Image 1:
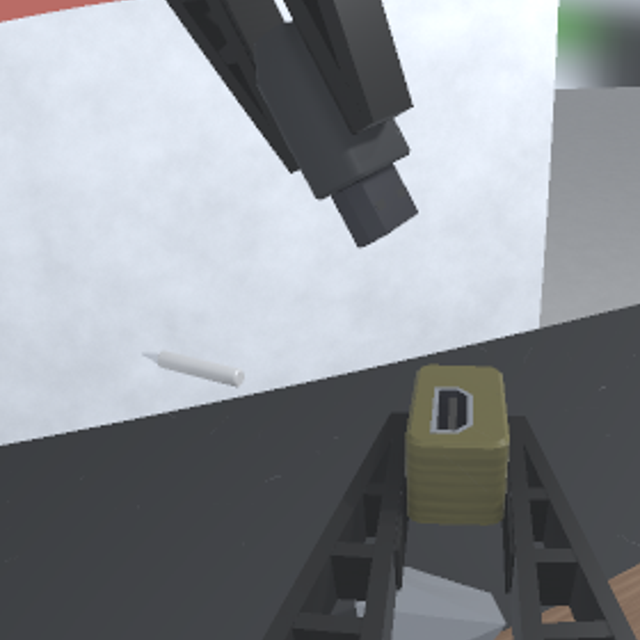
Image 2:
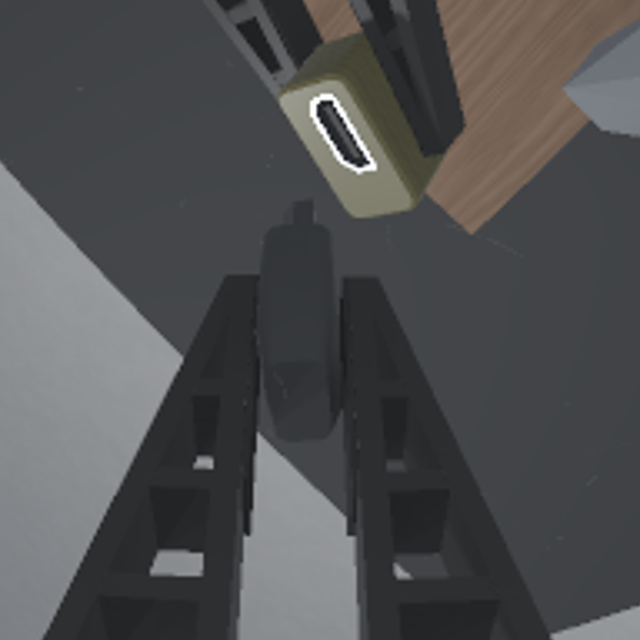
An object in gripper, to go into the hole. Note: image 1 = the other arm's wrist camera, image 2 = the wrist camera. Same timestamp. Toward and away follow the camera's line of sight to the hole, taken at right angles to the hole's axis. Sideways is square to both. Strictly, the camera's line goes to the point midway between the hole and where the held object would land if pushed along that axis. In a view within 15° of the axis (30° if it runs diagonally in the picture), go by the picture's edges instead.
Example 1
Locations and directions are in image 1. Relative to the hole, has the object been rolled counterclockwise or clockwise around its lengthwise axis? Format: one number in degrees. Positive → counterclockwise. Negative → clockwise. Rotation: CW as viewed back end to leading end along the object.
-26
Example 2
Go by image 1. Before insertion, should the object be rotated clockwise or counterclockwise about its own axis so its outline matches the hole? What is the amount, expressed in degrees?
26° counterclockwise
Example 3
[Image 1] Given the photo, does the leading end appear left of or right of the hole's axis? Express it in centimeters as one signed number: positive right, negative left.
-0.99
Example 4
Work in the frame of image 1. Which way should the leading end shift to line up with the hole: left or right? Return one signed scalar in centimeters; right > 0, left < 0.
0.99
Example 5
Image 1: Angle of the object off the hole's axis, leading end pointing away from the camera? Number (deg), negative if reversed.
-6
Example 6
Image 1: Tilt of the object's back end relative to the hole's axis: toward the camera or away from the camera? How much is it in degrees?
6° away
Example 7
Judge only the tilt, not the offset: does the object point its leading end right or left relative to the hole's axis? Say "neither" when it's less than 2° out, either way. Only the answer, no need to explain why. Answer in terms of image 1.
right
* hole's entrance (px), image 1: (452, 409)
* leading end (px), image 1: (393, 228)
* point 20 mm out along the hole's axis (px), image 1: (455, 297)
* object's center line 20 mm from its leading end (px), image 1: (333, 113)
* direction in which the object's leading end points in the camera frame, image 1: [0.45, 0.87, 0.21]
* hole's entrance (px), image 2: (340, 134)
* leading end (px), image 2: (301, 240)
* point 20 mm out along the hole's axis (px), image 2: (288, 205)
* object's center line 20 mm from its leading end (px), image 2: (300, 325)
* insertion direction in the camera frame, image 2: [0.44, -0.56, 0.70]
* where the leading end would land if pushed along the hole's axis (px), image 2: (383, 121)
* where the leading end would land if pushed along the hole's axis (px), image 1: (394, 407)
